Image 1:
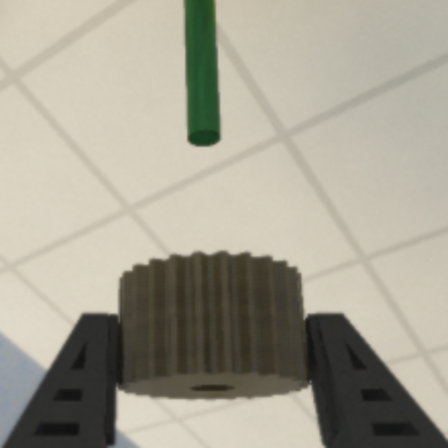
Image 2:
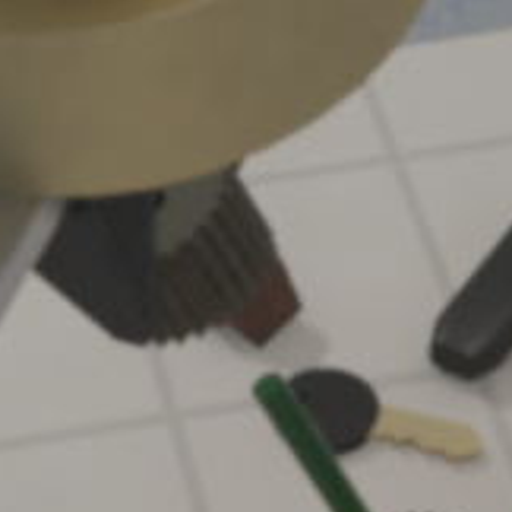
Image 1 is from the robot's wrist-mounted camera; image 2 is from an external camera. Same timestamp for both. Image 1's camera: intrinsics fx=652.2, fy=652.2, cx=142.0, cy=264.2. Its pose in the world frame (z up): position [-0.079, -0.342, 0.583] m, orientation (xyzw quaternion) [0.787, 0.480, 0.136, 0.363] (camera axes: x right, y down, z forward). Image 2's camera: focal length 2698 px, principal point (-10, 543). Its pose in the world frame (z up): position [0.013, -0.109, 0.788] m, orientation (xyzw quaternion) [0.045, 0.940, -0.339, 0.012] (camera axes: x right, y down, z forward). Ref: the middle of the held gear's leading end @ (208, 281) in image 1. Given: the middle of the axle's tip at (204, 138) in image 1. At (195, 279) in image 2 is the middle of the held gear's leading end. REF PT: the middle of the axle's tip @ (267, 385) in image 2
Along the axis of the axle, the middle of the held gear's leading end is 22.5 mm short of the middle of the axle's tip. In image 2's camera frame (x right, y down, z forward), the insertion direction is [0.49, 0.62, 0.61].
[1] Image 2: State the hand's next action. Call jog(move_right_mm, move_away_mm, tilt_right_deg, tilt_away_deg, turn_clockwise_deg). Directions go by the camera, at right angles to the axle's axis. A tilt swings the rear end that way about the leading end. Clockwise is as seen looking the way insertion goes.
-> jog(0.2, -0.3, 0, 0, 0)
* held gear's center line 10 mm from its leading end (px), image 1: (211, 351)
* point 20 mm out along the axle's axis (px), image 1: (208, 263)
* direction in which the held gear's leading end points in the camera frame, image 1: [0.00, -0.95, 0.32]
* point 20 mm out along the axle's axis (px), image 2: (205, 291)
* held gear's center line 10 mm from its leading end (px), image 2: (163, 230)
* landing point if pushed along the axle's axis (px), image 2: (265, 385)
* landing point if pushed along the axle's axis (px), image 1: (203, 139)
